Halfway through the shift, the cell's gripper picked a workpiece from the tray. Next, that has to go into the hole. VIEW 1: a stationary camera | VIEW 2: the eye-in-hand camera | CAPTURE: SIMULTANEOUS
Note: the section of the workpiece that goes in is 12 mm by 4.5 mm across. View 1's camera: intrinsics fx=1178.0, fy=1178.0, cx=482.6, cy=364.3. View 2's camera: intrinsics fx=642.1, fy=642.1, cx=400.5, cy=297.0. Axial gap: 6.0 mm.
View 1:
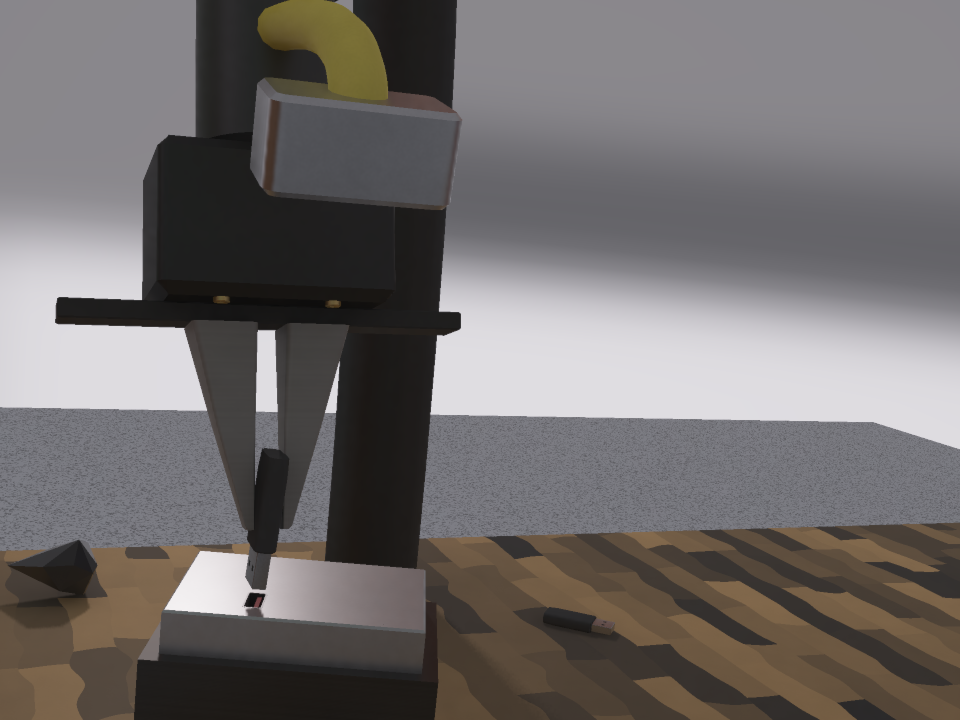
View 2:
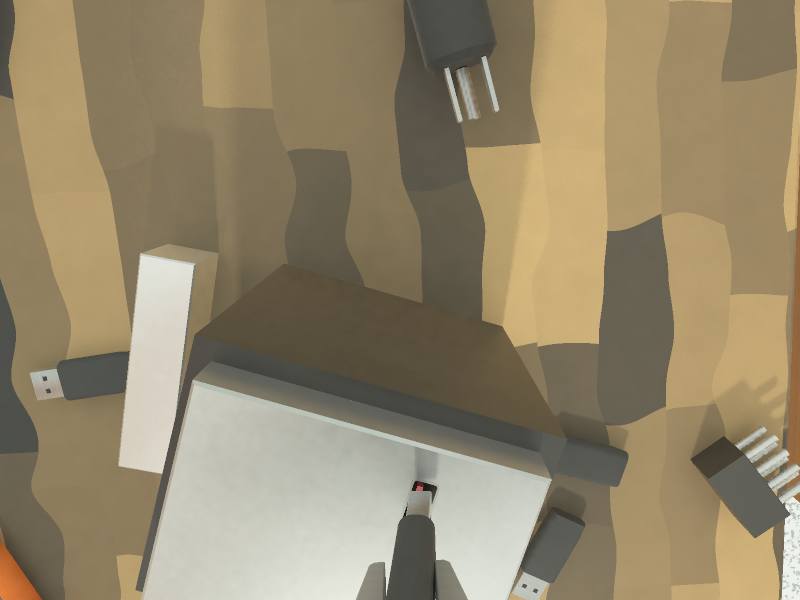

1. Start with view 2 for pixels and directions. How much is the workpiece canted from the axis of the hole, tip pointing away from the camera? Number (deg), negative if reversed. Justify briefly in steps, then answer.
Tip at (421, 516)
20 mm back along its center line: (414, 579)
If it were straight, that would be at (423, 576)
The difference has a component of 3.0 px away from the camera
At about 4.99 px/mm, that's 3.0 / 4.99 = 0.6 mm
Its back end leans asin(0.6 / 20) = 2° that way, so its tip points towards the camera
Final answer: -2

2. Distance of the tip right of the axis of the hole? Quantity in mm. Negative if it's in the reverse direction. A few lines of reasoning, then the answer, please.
Tip at (421, 516), hole at (418, 508)
Gap along the axis ≈ 6.0 mm
Pushed straight in, it lands at (420, 501)
Its miss has a component of 3.0 px right
Scale that way ≈ 4.59 px/mm
Offset = 3.0 / 4.59 = 0.7 mm
Final answer: 0.7

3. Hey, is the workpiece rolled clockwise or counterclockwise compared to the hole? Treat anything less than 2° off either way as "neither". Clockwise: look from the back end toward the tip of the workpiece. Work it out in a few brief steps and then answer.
Across its tip, its midline runs from (410, 516) to (432, 516)
Matched to the hole, that would run from (411, 513) to (431, 519)
So it's rolled about 18° counterclockwise
Final answer: Counterclockwise

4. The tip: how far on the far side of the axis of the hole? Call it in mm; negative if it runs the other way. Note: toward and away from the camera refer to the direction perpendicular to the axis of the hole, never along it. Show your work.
View 2: tip at (421, 516), hole at (418, 508)
View 1: tip at (255, 583), hole at (254, 600)
Let g be the gap along the axis, d the offset away from view 2's camera, and s the offset to the right in view 2
s ≈ 0.6 mm
In view 2 it looks 1.5 mm out along the axis: 0.5 g + 0.87 d = 1.5
In view 1 it looks 5.0 mm out along the axis: 0.94 g + 0.34 d - 0.07 s = 5.0
Solving: g = 6.0 mm, d = -1.7 mm
Final answer: -1.7

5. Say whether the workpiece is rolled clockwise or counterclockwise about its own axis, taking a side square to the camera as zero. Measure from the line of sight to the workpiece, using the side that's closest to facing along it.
Counterclockwise
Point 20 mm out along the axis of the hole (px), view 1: (259, 539)
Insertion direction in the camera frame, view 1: [-0.10, 0.98, 0.15]
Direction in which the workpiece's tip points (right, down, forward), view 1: [-0.17, 0.98, 0.09]
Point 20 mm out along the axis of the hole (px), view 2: (419, 564)
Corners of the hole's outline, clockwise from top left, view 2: (414, 479), (438, 486), (421, 537), (398, 530)
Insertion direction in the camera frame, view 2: [0.01, -0.20, 0.98]
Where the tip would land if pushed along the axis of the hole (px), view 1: (253, 602)

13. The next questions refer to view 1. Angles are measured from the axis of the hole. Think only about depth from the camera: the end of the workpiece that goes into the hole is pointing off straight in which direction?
Toward the camera
